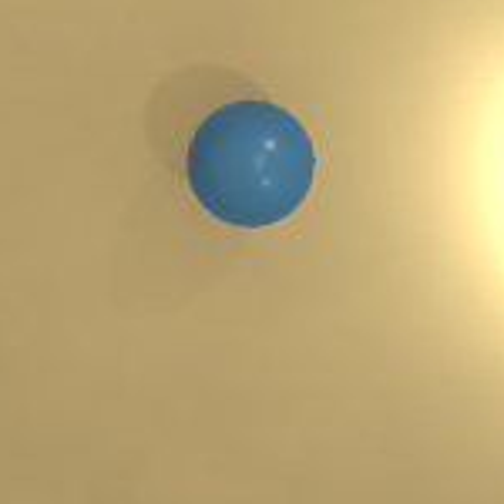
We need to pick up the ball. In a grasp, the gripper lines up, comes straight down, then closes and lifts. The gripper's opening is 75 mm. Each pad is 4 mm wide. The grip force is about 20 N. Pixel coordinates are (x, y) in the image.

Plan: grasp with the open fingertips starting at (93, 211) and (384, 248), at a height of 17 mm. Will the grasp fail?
Yes
